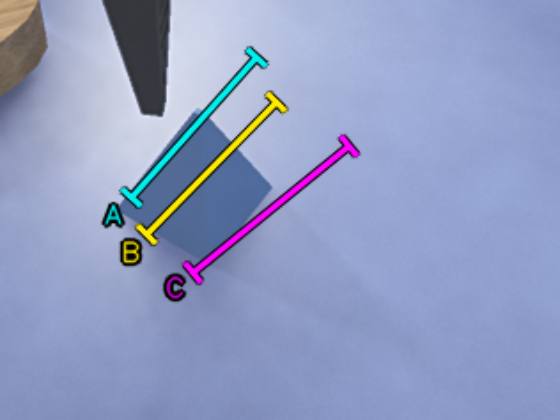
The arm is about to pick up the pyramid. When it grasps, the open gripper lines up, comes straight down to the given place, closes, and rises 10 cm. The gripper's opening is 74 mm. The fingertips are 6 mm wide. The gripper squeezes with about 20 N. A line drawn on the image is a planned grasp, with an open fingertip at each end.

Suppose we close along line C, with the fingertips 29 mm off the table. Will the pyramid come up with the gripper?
No.
